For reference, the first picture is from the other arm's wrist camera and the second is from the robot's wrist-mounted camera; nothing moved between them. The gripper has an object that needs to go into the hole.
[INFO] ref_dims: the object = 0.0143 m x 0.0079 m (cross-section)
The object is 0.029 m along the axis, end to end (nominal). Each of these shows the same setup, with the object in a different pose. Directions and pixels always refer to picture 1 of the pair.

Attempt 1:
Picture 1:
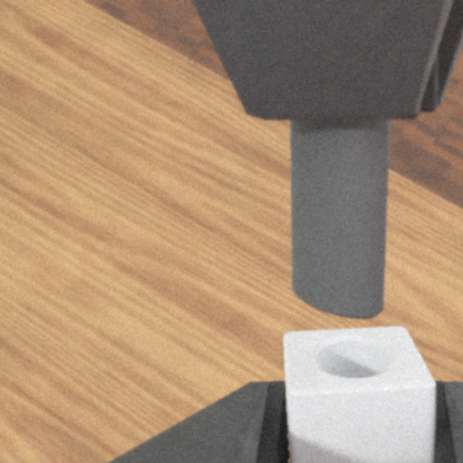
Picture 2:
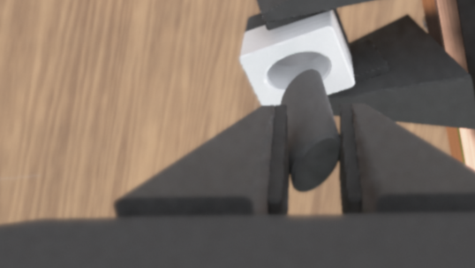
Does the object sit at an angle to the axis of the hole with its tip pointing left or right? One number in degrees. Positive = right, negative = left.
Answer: -2
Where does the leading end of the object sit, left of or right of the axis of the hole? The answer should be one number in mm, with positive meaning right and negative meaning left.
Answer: -1.9
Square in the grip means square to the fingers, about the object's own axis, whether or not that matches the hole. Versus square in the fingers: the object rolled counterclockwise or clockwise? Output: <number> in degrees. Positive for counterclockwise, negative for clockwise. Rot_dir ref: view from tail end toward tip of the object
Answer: -30
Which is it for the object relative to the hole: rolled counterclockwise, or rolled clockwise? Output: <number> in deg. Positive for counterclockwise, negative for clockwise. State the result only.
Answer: 40
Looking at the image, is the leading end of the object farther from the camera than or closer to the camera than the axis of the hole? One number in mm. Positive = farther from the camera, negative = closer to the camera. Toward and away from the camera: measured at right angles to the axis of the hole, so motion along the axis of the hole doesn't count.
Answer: -0.3
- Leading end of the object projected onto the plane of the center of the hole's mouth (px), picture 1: [338, 356]

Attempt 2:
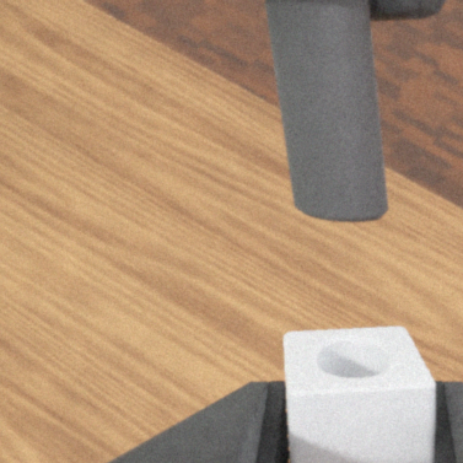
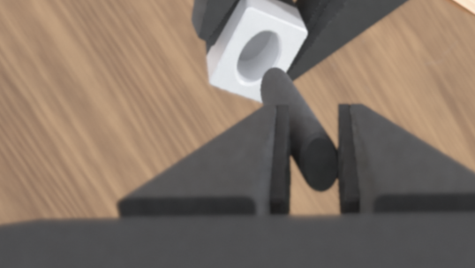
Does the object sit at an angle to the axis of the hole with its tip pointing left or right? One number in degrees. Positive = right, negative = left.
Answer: 5
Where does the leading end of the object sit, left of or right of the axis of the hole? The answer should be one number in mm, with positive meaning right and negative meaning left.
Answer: -1.1
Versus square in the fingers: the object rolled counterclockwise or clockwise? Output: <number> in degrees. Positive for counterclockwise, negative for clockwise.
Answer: 9
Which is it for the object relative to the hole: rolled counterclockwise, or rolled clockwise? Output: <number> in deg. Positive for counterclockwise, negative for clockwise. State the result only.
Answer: 38
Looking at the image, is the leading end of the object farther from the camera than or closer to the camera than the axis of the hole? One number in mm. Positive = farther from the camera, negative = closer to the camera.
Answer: -2.0
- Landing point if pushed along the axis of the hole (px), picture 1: [344, 360]

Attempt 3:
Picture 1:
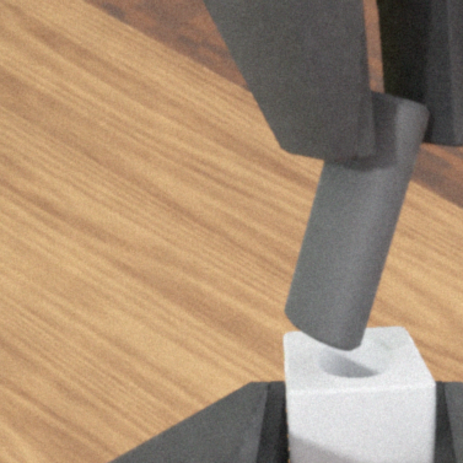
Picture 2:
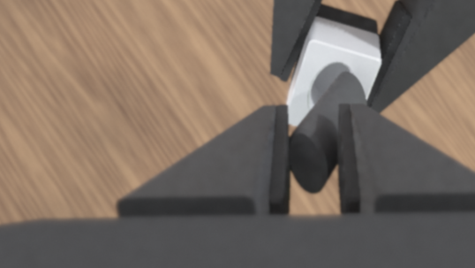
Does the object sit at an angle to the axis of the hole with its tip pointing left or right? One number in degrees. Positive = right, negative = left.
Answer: -17
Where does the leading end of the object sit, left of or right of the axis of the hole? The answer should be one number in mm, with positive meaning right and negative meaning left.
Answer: -4.0
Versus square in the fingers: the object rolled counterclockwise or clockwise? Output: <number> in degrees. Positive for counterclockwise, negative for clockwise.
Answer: 8
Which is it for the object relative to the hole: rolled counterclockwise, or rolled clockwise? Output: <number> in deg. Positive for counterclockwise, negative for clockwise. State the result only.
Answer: 27
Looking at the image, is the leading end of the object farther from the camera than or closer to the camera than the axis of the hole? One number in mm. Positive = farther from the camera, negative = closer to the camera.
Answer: -2.5
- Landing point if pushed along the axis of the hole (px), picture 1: [321, 362]
